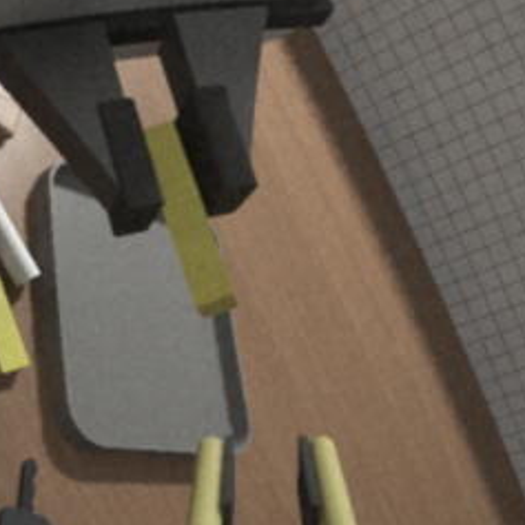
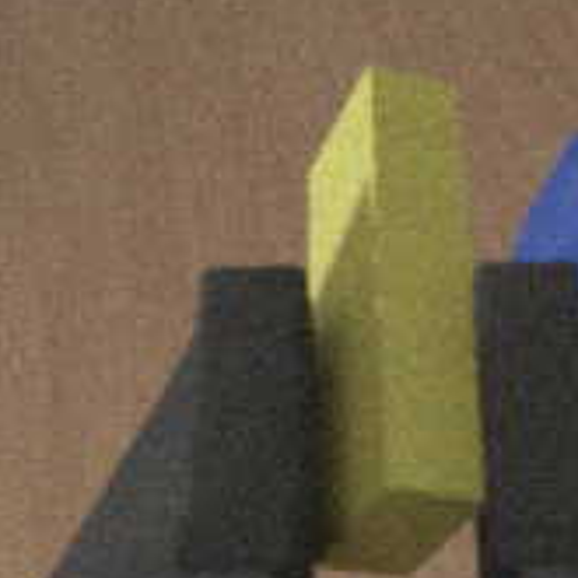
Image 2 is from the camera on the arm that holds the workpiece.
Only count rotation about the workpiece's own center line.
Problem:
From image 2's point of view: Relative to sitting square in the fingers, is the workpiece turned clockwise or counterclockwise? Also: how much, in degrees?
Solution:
Clockwise, 22.7°
